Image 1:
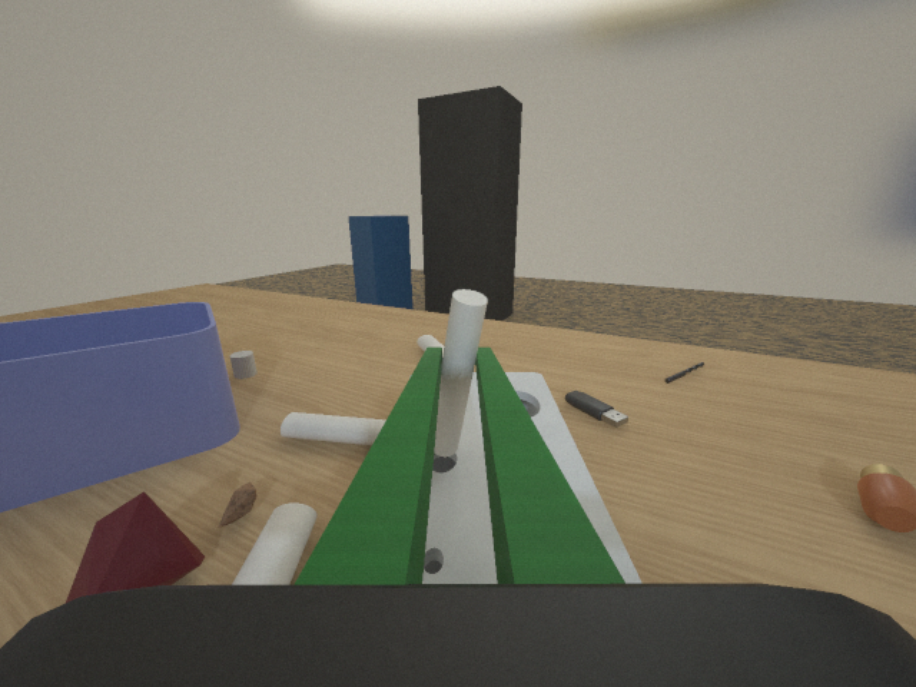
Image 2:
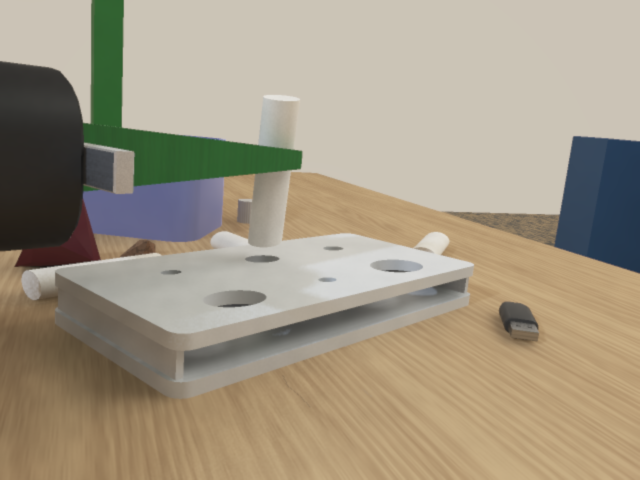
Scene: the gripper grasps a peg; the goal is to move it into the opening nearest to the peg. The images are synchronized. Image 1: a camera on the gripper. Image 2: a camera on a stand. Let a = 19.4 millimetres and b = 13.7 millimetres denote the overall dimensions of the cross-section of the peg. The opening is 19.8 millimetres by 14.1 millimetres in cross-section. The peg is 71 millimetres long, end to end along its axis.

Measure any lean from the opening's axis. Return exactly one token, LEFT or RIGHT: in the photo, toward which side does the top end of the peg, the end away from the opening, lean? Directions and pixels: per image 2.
RIGHT
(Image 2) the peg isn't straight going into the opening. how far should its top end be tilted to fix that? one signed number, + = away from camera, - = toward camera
+10.4°
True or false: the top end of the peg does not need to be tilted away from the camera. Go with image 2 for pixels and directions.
False
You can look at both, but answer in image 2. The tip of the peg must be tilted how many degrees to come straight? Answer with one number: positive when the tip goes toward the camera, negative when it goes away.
+10.4°
